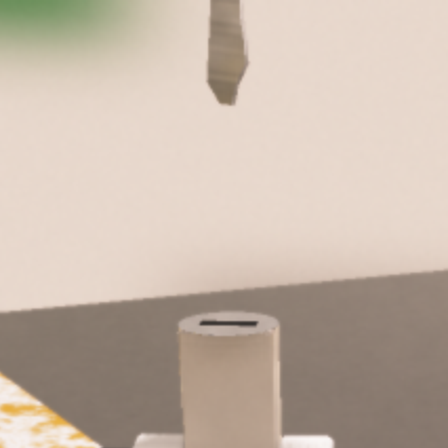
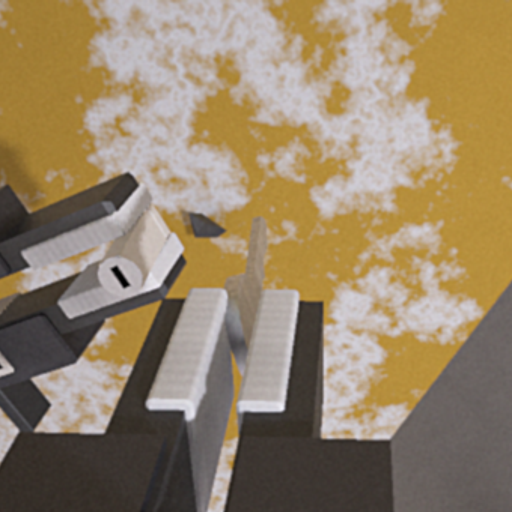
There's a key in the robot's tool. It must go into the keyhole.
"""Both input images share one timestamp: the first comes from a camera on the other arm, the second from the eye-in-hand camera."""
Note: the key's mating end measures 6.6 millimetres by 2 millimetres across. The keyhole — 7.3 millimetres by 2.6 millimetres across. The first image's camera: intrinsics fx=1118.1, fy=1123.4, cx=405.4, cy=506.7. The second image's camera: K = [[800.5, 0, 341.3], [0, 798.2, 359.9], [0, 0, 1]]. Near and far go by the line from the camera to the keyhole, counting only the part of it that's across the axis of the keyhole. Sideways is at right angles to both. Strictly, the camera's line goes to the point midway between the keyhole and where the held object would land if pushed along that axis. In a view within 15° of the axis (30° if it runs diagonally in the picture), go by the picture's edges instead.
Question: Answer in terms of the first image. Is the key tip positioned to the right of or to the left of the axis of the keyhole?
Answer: Right

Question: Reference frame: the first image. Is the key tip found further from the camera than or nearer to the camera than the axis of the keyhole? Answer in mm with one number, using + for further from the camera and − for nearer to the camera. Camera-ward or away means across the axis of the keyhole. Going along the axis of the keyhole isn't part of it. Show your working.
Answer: The first image: tip at [227, 104], keyhole at [228, 323]
The second image: tip at [261, 222], keyhole at [120, 277]
Let g be the gap along the axis, d the offset away from the first image's camera, and s the offset to the right in the first image
s ≈ 1.2 mm
In the first image it looks 34.7 mm out along the axis: 0.97 g + 0.24 d = 34.7
In the second image it looks -27.7 mm out along the axis: 0.52 g - 0.78 d + 0.35 s = -27.7
Solving: g = 23.1 mm, d = 51.4 mm
Answer: +51.4

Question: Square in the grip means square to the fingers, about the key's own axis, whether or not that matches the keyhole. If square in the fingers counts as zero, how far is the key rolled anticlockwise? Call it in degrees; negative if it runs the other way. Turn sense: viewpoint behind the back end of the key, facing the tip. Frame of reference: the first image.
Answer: +14
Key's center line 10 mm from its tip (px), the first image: [231, 37]
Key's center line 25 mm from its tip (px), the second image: [255, 278]
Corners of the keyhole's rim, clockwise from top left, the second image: [109, 268], [117, 264], [131, 285], [123, 289]
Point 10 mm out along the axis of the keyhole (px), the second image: [111, 293]
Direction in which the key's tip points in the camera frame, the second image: [-0.02, -0.62, 0.78]
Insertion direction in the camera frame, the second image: [0.02, -0.54, 0.84]
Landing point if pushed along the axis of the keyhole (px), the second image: [270, 188]
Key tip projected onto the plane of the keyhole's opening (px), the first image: [233, 250]

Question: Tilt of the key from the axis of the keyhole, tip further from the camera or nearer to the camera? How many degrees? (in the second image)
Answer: 4° nearer

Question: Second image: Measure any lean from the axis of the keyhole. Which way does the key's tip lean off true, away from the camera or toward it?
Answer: Toward

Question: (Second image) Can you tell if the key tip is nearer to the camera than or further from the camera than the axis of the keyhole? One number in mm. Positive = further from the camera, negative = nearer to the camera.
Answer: -43.8
